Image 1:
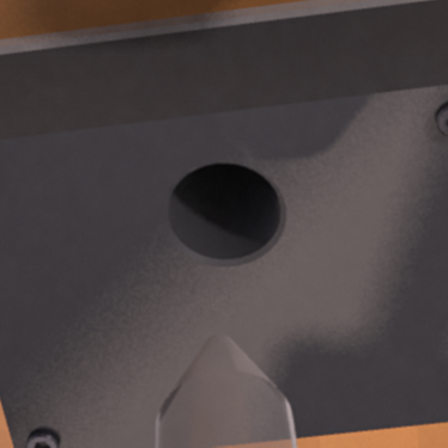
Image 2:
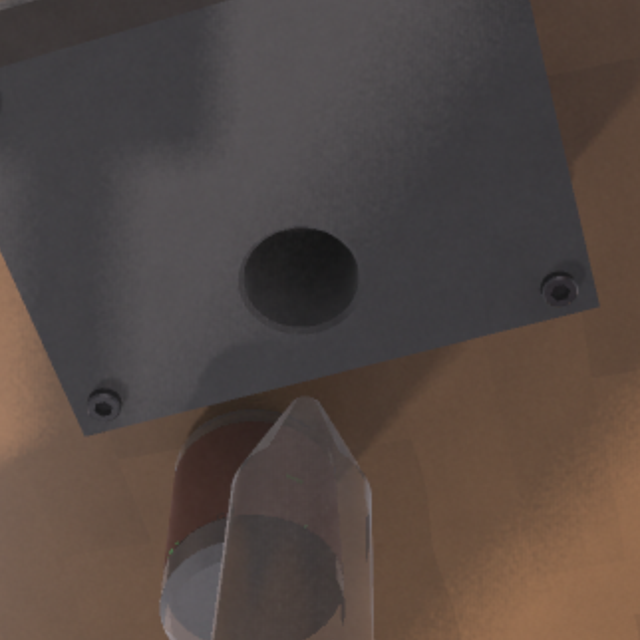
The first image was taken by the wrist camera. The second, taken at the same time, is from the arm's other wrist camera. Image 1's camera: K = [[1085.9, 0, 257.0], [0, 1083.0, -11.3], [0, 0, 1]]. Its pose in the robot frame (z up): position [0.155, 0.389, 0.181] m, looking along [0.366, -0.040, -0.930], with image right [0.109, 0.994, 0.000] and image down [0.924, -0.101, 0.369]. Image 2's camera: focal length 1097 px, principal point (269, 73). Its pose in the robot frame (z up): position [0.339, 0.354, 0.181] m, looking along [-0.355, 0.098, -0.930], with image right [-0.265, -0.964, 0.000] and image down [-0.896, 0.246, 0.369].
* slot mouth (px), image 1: (224, 215)
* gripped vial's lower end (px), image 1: (219, 347)
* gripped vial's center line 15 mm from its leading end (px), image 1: (224, 429)
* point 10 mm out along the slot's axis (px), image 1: (222, 253)
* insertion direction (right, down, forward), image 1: [0.00, -0.37, 0.93]
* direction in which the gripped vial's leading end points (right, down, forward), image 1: [-0.08, -0.33, 0.94]
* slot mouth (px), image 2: (301, 281)
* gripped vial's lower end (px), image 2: (306, 408)
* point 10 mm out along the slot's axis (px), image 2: (303, 318)
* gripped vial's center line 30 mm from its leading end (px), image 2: (294, 611)
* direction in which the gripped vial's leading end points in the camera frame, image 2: [0.07, -0.41, 0.91]
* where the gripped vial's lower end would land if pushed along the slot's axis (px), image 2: (299, 279)
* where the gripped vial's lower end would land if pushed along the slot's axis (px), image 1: (225, 216)
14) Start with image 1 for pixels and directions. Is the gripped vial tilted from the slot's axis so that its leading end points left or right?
left
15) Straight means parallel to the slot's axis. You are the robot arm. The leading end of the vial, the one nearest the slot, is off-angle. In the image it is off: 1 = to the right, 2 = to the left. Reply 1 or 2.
2
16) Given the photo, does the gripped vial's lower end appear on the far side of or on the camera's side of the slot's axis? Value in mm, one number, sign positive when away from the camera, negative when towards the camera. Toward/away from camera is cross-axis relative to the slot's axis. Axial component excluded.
0
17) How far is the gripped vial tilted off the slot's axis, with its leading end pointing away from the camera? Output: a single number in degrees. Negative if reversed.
3
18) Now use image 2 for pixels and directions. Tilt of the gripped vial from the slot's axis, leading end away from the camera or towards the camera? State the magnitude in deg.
towards, 3°
